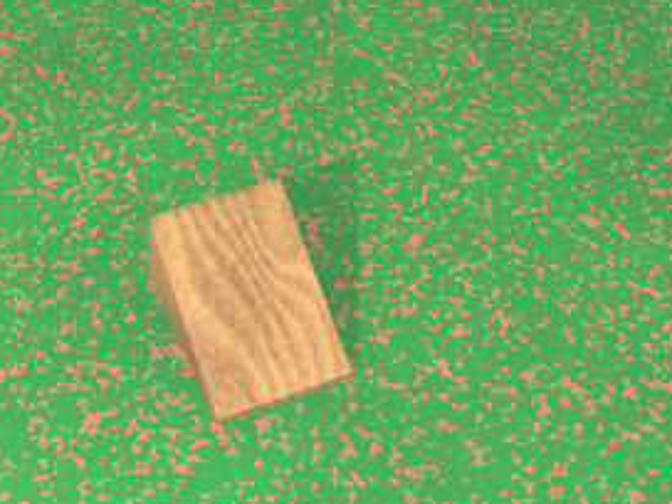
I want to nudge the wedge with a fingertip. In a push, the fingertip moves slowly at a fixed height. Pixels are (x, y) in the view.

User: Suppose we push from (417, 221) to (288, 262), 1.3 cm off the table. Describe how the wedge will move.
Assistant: It slides along with almost no turn.
